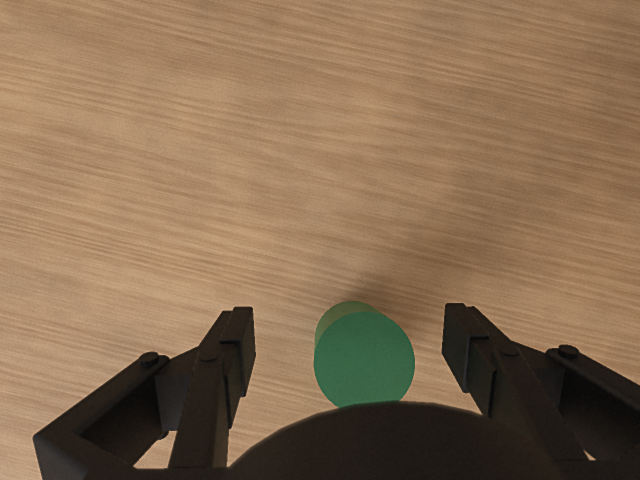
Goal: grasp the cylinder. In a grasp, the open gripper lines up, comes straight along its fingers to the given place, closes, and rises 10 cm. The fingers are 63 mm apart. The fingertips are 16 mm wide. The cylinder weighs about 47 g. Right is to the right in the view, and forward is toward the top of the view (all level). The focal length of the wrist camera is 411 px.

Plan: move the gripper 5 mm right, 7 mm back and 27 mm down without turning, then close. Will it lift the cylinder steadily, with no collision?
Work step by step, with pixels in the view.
Open fingertips: (277, 339) and (435, 336)
Their height above the table: 34 mm
Way in: clear.
The fingers overlap it by 21 mm from their tips.
Width at the pads: 35 mm
Once gripped, the pads press on it head-on.
Weight: about 47 g
Center of mass: (357, 349)
The pads can hold that.
Answer: Yes
